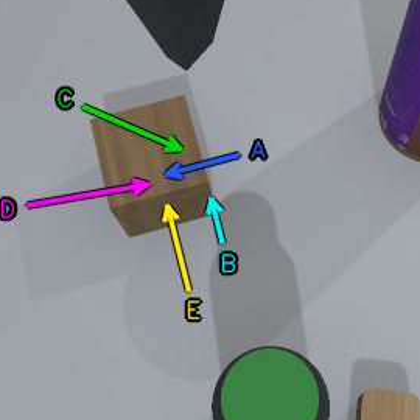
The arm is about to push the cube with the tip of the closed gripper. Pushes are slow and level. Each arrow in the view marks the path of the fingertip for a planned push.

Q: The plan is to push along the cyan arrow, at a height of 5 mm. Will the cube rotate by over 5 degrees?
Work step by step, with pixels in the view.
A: The push goes from (222, 242) to (211, 199).
In the view, it goes mostly up.
The center of mass is at (156, 168). Projected to the push's height, it's at (161, 181).
The push's line passes right of the center of mass.
Pushing up, right of the center of mass, turns it counterclockwise.
Answer: Yes
